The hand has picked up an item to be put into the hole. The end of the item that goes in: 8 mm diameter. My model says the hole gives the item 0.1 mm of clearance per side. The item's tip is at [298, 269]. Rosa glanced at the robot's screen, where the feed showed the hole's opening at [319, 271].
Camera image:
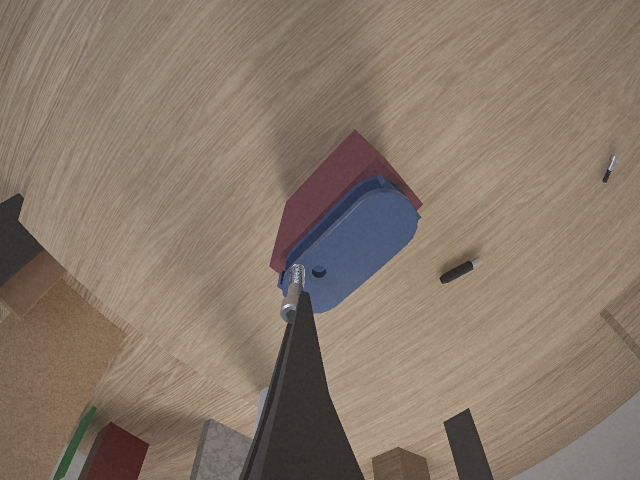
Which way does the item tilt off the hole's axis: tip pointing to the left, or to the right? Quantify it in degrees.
0°

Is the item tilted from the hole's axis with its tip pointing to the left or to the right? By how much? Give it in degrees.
0°

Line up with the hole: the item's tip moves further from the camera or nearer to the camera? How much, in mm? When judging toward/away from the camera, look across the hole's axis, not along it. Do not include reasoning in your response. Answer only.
2.9 mm further

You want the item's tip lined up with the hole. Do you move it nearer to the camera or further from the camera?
further

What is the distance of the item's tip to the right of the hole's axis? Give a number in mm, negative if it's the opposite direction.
-11.8

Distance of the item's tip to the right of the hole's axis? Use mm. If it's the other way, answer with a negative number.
-11.8

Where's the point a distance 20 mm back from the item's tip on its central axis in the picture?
[295, 290]

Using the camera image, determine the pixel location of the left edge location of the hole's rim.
[311, 271]

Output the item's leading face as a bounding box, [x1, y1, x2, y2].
[291, 263, 305, 275]

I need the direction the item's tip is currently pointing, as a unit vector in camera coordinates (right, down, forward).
[-0.01, -0.44, 0.90]

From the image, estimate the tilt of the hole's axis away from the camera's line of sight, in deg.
33

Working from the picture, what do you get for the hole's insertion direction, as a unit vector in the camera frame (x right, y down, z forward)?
[-0.01, -0.44, 0.90]

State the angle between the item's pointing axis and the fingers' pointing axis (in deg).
0

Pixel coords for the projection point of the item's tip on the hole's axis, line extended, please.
[319, 274]

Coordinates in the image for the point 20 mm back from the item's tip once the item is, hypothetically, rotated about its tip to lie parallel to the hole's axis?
[295, 290]

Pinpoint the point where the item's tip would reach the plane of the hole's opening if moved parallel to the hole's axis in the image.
[298, 266]
